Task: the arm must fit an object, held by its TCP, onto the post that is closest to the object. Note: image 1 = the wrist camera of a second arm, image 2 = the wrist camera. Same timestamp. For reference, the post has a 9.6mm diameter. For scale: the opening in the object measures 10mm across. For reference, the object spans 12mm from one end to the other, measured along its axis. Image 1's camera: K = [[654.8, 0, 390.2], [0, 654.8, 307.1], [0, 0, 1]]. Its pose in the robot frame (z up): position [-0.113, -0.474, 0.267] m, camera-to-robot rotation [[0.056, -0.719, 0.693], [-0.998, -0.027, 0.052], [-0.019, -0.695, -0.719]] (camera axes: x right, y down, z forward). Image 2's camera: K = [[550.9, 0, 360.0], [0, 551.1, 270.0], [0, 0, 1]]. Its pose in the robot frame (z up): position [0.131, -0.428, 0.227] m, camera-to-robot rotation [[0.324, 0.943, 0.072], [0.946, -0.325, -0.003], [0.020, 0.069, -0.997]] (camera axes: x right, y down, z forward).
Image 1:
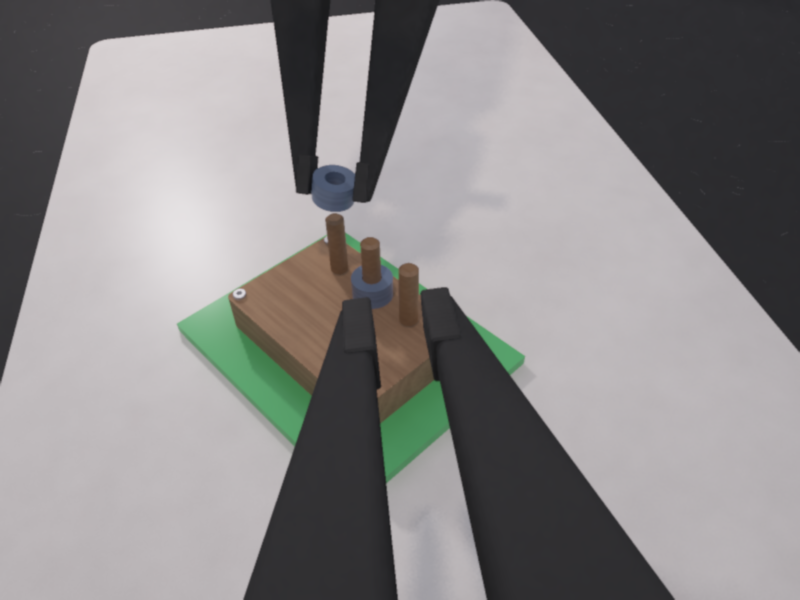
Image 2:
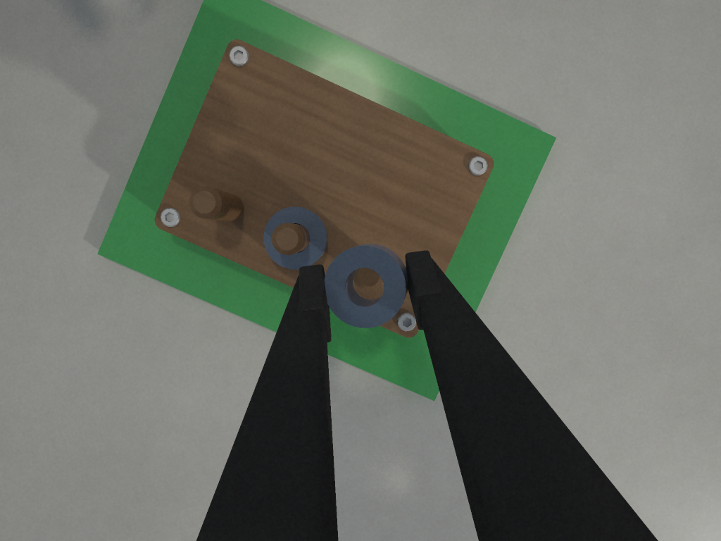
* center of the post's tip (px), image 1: (334, 217)
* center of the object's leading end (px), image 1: (333, 198)
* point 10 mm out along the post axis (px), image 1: (332, 200)
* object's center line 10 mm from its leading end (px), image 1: (334, 182)
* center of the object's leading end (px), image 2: (370, 281)
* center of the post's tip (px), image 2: (368, 275)
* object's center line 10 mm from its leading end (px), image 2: (365, 286)
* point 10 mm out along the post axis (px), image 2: (369, 278)
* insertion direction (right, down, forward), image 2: [-0.02, -0.07, 1.00]
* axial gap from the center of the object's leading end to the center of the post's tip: 10.8 mm
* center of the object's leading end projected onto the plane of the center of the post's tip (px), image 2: (369, 278)
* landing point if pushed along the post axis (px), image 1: (334, 215)

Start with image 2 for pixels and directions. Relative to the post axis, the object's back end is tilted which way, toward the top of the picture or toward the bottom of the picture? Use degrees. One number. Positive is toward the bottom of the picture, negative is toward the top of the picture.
1

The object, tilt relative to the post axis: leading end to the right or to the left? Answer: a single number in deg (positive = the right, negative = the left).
10

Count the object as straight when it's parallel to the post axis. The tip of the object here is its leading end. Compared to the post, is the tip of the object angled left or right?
Right.

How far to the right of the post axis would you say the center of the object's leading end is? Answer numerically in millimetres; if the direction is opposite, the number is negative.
0.2

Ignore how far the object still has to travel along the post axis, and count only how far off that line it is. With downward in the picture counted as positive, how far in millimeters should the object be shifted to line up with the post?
-1.0 mm

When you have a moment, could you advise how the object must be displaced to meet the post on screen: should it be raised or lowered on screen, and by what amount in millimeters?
Raised, 1.0 mm
